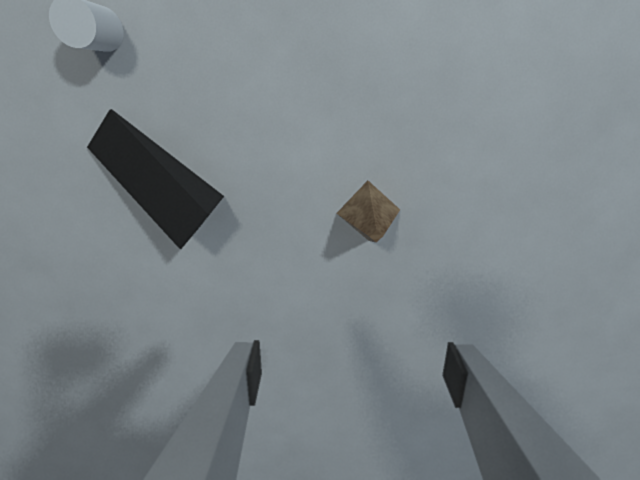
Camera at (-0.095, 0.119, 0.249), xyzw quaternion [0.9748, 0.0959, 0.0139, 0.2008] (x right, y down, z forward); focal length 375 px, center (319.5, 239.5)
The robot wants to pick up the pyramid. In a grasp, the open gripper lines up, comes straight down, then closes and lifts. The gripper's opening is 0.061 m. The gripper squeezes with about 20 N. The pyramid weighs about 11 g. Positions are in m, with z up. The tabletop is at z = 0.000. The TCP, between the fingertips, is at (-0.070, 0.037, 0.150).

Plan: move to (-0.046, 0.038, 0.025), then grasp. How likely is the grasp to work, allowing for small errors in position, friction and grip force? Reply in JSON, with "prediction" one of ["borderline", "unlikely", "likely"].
{"prediction": "likely"}

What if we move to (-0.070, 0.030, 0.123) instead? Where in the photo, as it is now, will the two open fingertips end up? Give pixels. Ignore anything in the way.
(269, 324) and (419, 325)

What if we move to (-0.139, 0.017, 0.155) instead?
(43, 379) and (226, 381)

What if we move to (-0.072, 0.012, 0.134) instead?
(251, 376) and (405, 378)

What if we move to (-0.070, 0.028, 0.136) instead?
(263, 351) and (425, 353)

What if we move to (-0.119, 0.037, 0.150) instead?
(111, 332) and (299, 334)

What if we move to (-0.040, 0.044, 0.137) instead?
(349, 331) and (517, 332)

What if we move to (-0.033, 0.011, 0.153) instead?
(351, 434) and (522, 436)

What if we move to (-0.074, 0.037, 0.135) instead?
(256, 326) and (421, 328)
